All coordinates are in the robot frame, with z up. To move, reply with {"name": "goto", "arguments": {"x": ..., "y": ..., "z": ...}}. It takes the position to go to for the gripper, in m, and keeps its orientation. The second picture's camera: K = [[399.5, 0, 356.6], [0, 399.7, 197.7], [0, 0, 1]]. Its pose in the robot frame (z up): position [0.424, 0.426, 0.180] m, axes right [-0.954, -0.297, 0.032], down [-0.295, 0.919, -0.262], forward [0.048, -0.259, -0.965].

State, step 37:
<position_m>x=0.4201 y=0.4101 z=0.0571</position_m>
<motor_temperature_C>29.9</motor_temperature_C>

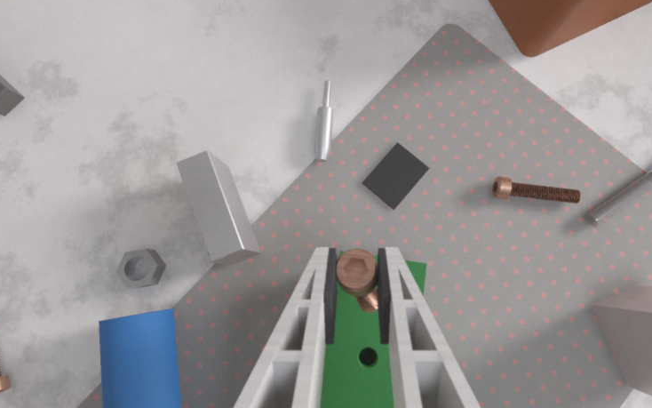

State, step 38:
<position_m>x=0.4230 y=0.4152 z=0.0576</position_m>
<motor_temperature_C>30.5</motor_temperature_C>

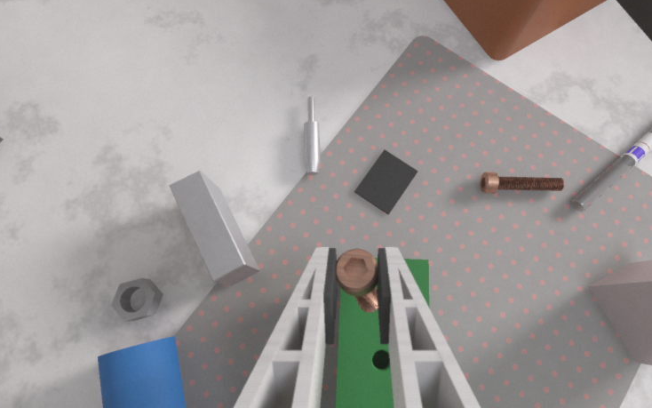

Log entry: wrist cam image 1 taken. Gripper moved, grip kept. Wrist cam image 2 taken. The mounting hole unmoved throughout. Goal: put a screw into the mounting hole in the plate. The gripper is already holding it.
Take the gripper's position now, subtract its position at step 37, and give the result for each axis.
x=0.0029 y=0.0051 z=0.0005

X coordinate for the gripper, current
0.4230 m
